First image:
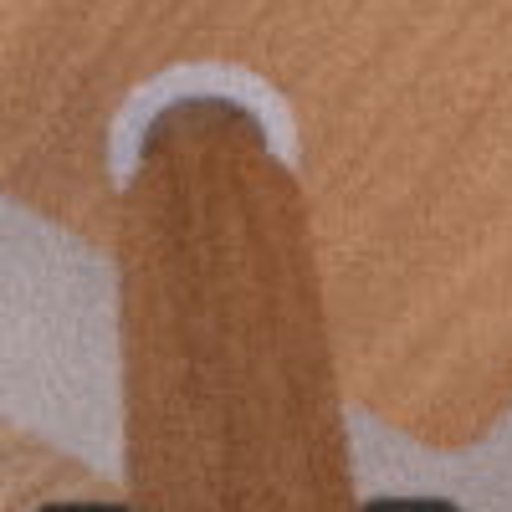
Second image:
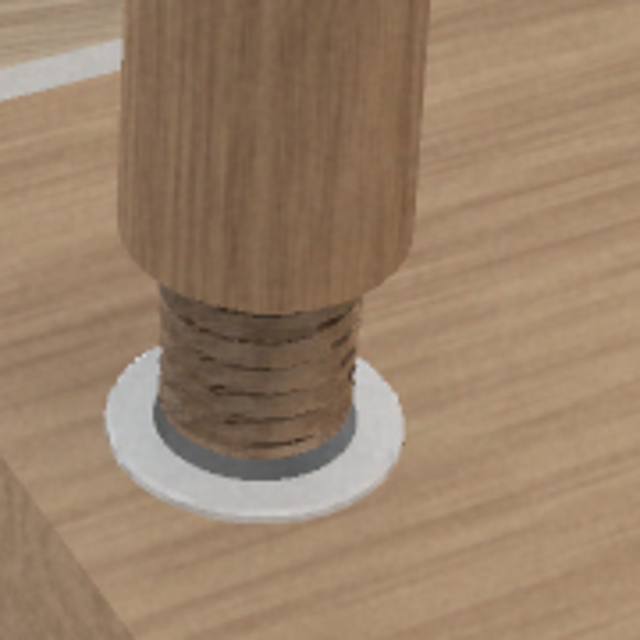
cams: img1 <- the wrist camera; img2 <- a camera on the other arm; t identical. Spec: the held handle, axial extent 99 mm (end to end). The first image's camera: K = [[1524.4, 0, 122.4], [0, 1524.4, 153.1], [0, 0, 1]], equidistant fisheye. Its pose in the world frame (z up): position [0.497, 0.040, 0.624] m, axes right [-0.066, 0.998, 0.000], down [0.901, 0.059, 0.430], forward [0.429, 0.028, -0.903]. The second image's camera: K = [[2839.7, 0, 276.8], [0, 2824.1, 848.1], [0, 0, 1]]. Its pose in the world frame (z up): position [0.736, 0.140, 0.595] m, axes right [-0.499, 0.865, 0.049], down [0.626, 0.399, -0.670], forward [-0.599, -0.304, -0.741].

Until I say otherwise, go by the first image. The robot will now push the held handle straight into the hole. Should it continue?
Yes. It's lined up and straight, so push it straight in.
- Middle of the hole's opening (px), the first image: [204, 153]
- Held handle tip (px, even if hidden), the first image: [204, 158]
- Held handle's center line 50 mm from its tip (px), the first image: [228, 382]
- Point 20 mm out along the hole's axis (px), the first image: [212, 228]
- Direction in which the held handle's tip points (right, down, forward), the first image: [0.00, -0.43, 0.90]
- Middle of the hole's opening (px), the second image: [255, 414]
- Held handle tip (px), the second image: [255, 400]
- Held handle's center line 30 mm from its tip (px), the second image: [273, 73]
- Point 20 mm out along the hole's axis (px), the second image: [266, 206]
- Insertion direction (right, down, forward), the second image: [-0.05, 0.67, 0.74]
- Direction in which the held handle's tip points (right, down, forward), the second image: [-0.05, 0.67, 0.74]
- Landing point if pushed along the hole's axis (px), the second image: [254, 414]
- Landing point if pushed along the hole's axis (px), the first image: [203, 153]
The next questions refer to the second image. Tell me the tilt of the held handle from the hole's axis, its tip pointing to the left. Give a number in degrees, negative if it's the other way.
0
